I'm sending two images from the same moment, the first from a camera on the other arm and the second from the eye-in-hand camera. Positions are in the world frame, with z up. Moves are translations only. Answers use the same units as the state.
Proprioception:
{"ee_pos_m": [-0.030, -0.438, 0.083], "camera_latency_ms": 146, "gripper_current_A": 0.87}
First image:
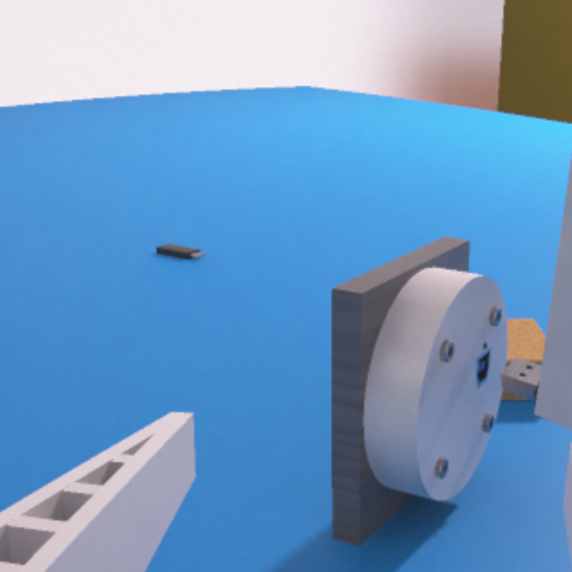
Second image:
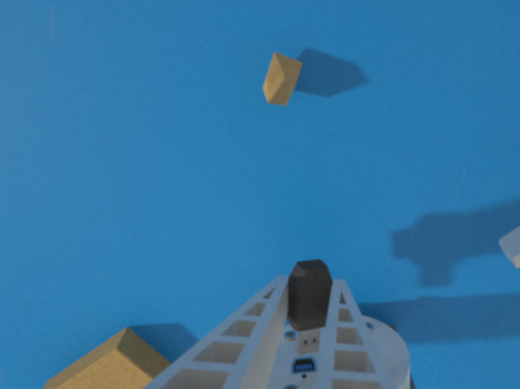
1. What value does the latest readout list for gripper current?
0.87 A
